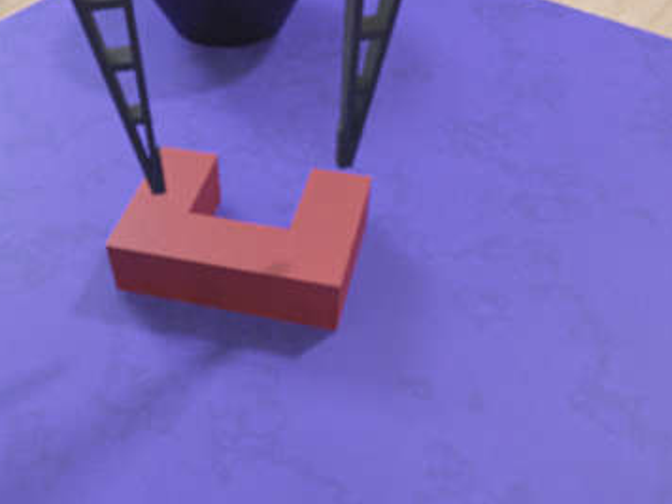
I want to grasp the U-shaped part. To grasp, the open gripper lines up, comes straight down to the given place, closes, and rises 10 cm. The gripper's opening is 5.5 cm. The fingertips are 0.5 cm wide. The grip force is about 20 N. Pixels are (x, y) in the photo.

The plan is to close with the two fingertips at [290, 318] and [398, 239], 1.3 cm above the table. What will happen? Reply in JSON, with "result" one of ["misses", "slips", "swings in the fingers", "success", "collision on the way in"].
{"result": "slips"}
